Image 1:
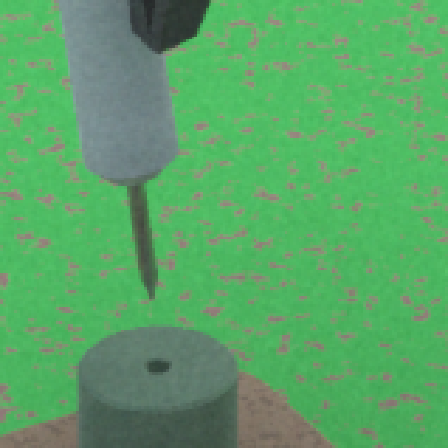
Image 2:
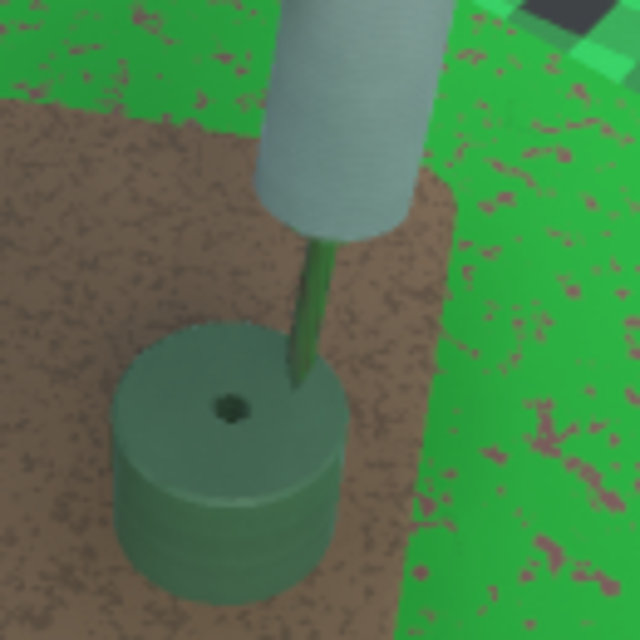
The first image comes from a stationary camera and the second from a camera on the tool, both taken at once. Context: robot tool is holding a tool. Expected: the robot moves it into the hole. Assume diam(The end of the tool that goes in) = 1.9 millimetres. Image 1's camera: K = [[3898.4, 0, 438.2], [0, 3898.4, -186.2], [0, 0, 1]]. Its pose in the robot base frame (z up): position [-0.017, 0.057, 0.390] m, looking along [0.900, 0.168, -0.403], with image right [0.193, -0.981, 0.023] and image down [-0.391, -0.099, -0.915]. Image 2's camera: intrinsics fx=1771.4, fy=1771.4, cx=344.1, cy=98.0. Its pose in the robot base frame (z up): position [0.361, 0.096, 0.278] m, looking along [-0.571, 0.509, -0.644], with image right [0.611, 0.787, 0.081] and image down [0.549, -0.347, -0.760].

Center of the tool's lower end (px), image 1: (152, 300)
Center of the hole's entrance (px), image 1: (157, 365)
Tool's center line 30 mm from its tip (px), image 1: (112, 30)
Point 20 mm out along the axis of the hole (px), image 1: (156, 186)
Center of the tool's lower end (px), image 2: (294, 391)
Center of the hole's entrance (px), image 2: (231, 406)
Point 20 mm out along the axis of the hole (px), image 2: (244, 187)
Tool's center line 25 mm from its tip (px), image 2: (355, 69)
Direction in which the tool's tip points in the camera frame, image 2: [-0.15, 0.81, 0.56]
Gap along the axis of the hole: 5 mm
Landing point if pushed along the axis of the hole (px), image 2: (289, 437)
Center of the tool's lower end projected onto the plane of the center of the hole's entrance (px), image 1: (152, 341)

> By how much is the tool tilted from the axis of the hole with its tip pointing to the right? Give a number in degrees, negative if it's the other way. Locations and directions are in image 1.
7

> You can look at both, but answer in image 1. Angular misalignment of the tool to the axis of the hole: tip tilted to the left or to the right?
Right

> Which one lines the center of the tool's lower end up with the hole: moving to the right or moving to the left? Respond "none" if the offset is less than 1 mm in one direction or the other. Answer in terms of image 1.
none

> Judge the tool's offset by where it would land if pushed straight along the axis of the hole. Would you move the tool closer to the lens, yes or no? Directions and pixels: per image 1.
Yes

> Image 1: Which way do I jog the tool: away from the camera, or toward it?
toward

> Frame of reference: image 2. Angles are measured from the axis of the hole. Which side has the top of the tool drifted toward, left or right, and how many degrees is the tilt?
Right, 4°

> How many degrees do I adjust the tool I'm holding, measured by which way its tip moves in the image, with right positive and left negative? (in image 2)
4°

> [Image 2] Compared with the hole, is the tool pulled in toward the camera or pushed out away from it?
Pulled in

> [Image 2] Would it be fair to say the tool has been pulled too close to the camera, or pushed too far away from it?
pulled
